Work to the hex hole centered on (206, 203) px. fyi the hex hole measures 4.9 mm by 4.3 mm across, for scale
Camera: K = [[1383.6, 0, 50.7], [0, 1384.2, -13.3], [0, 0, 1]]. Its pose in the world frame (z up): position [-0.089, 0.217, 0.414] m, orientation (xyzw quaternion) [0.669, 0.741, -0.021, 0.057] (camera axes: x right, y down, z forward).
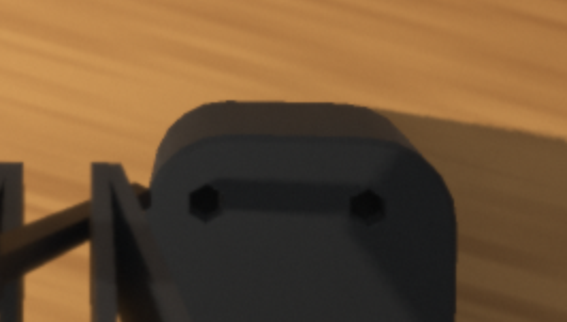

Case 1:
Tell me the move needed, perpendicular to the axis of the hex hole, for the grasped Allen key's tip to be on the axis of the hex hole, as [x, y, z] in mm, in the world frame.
[2.0, 8.5, 0.0]
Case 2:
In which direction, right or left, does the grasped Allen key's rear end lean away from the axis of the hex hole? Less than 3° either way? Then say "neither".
Left
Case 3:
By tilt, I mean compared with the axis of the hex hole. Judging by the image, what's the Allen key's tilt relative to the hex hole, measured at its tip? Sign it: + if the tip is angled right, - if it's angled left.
7°
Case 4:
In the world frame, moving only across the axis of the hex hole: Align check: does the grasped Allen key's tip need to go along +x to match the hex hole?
Yes
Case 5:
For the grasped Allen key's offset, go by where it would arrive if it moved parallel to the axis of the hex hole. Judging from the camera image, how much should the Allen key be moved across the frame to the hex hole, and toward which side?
8.3 mm toward the right
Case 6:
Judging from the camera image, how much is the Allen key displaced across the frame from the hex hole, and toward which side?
8.3 mm toward the left
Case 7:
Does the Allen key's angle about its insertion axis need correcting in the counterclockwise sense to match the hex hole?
No.
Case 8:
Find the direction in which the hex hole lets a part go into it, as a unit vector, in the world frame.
[0.00, 0.00, -1.00]
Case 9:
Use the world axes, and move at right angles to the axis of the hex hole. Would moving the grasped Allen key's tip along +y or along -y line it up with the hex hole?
+y
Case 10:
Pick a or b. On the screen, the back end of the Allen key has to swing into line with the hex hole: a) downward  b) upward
a
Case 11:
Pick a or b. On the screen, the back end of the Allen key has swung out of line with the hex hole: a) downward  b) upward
b
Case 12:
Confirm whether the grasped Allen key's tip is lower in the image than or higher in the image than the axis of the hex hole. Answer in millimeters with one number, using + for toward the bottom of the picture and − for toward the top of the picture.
-2.8
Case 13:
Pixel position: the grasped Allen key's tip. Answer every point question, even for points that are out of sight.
(137,198)
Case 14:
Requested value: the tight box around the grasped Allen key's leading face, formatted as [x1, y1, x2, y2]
[122, 182, 151, 214]
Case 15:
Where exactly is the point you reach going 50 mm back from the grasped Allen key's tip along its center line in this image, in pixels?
(33,245)
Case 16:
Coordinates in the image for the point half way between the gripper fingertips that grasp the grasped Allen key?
(57,210)
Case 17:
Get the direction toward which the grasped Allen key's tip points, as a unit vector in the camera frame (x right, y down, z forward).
[0.24, 0.07, 0.97]
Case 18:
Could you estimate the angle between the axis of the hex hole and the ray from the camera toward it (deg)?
11°
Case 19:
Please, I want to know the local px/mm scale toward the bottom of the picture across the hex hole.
7.7
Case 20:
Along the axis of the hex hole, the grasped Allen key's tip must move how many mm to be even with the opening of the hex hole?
Unclear from nearly end-on: about 4 to 23 mm. A side view would settle it.
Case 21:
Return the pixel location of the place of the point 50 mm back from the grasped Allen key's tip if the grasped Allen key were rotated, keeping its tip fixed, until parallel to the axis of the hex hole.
(106,314)
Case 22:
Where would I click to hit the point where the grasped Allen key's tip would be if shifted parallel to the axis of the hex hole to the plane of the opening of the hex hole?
(141,180)
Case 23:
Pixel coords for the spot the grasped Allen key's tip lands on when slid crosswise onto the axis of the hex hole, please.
(206,223)
